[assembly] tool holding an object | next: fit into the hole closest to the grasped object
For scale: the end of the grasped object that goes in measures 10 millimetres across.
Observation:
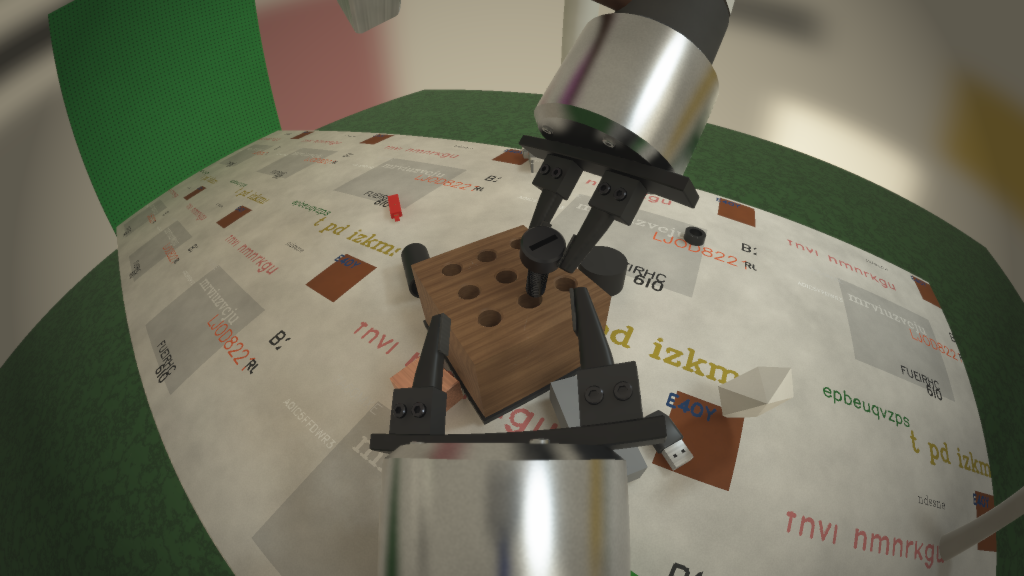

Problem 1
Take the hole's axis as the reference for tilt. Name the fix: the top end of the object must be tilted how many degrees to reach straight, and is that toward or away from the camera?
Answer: 20 degrees away from the camera
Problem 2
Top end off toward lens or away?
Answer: toward
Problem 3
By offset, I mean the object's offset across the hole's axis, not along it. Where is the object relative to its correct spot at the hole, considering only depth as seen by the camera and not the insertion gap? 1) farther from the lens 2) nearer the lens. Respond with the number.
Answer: 1
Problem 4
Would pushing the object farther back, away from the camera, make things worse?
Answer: Yes
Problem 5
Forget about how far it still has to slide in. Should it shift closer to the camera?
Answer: Yes
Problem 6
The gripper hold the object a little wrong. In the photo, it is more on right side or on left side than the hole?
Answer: Right side
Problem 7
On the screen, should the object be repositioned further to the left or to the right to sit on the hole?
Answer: It should be repositioned further to the left.
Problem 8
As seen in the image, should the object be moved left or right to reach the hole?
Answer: Left
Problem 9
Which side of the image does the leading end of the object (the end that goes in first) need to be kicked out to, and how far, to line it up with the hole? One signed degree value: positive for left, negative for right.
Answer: -5°
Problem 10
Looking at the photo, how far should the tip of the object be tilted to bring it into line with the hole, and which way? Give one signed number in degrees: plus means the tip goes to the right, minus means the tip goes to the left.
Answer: 5°
